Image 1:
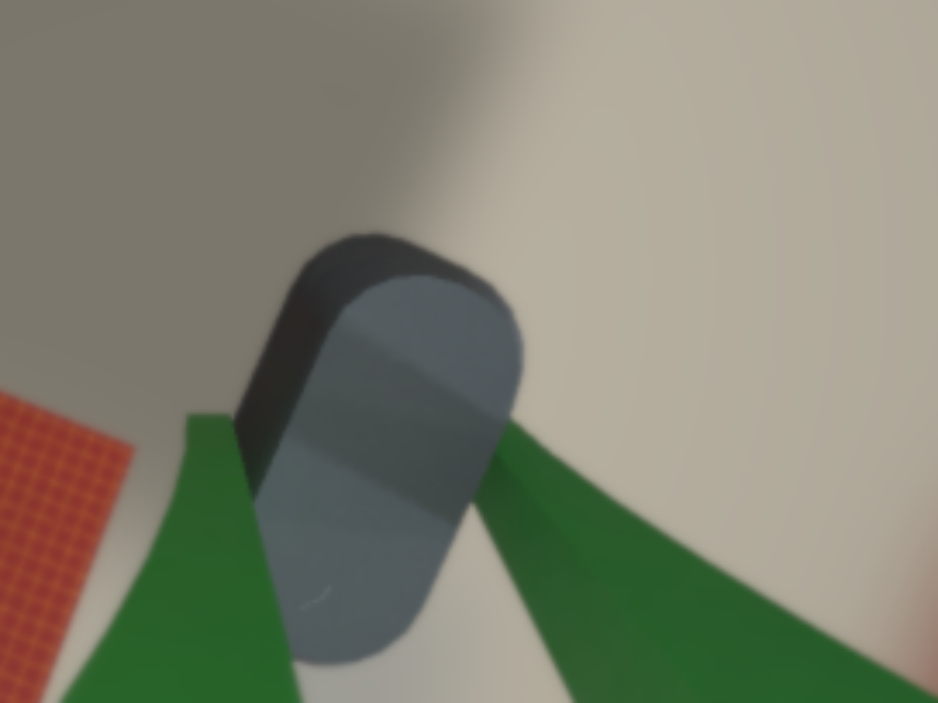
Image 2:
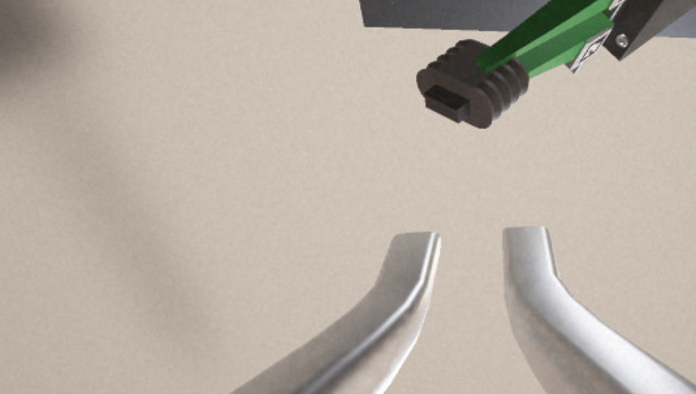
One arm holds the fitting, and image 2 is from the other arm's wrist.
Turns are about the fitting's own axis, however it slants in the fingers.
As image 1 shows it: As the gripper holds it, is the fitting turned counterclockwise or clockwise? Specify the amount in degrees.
Clockwise, 23°

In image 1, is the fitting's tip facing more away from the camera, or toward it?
Away

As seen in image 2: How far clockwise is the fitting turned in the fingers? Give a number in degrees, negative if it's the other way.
-23

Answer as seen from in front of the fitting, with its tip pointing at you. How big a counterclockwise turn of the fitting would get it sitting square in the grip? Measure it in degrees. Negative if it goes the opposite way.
-23
